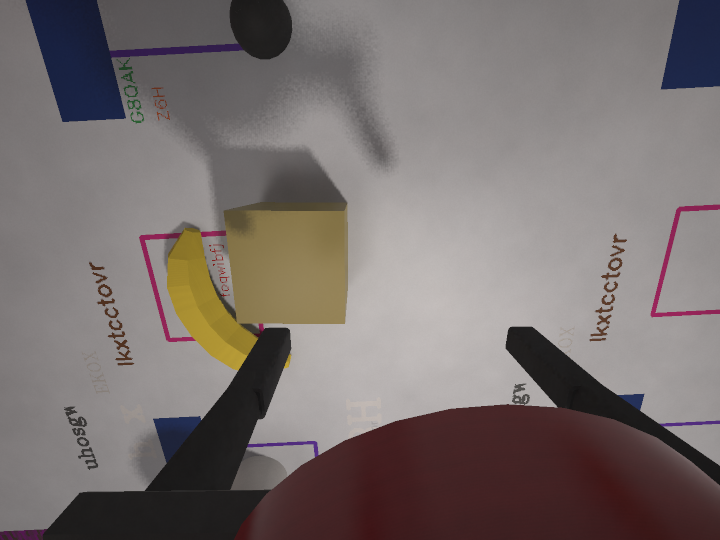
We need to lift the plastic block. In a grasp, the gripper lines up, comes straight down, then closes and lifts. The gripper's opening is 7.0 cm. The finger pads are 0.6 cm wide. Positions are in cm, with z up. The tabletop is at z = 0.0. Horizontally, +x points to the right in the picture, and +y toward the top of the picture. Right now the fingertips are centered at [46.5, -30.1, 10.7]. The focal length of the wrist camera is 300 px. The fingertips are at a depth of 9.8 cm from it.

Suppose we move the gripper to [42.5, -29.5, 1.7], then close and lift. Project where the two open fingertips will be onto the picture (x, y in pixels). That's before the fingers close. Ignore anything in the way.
[254, 256] and [369, 255]

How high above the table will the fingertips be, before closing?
1.7 cm

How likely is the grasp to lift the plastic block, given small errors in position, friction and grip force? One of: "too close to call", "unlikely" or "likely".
too close to call

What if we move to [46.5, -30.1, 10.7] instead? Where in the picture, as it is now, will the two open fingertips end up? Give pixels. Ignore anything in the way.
[289, 338] and [504, 337]

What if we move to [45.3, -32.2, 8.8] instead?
[274, 362] and [446, 361]

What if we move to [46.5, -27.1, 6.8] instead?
[305, 228] and [471, 228]

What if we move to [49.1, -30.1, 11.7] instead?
[373, 354] and [609, 353]

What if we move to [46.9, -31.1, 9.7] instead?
[308, 349] and [498, 348]

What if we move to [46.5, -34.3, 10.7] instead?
[298, 441] and [490, 440]

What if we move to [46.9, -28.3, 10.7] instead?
[300, 287] and [526, 286]
